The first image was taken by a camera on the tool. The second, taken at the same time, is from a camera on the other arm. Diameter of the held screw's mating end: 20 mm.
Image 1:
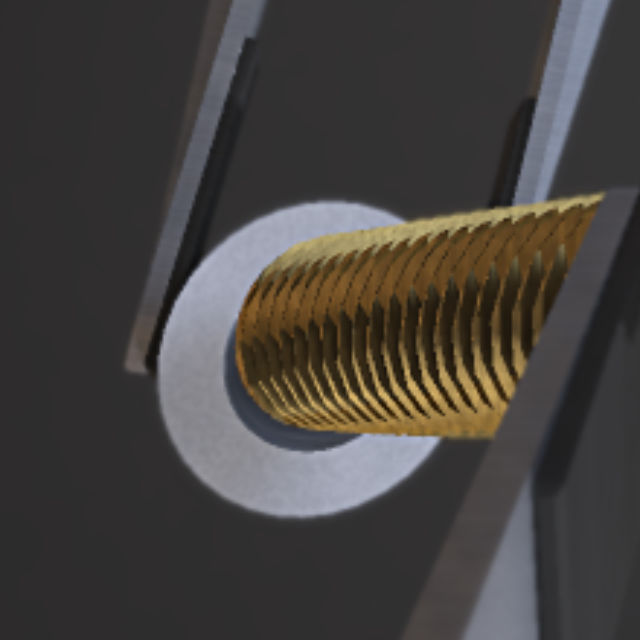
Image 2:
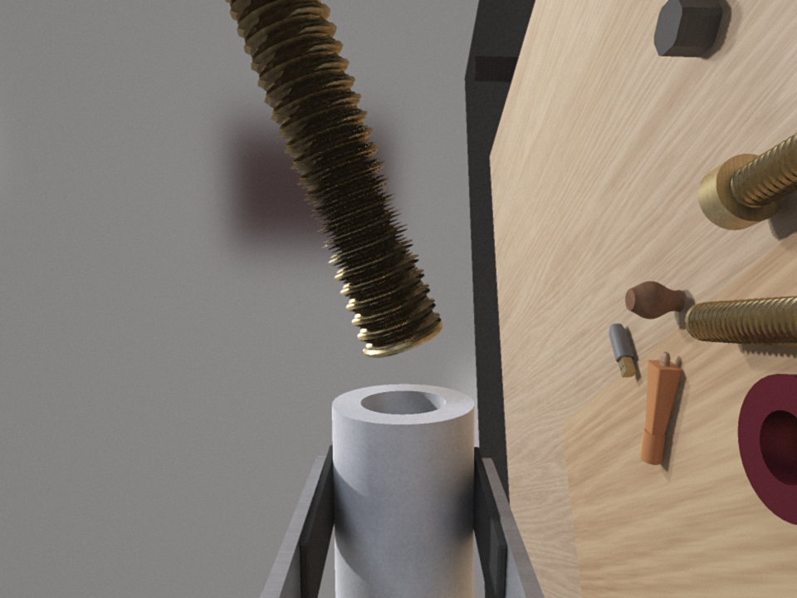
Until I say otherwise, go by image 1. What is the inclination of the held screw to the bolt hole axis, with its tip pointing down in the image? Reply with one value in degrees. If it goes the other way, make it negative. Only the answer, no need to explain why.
1.4
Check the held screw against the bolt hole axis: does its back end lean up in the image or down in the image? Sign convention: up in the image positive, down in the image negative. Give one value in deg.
1.4
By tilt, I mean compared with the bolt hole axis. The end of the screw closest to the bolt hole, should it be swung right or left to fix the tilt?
It should be swung right.
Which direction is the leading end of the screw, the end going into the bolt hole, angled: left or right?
left
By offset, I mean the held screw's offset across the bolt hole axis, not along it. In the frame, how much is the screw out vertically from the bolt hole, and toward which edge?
2.6 mm, toward the top edge
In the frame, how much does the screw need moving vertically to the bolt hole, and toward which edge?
2.6 mm, toward the bottom edge
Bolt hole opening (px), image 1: [318, 355]
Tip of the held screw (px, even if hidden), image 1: [323, 331]
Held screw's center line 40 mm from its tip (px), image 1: [493, 322]
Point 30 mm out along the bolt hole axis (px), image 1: [324, 360]
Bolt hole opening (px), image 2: [403, 401]
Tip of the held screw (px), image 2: [404, 341]
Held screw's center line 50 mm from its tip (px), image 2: [324, 129]
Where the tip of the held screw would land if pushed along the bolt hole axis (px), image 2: [405, 404]
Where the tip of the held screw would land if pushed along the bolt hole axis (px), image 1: [321, 331]
